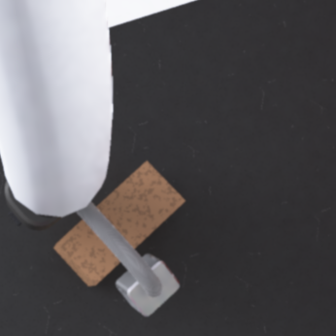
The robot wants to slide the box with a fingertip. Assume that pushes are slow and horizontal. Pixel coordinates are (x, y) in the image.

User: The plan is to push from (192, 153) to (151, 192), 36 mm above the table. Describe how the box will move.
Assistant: It slides along with almost no turn.
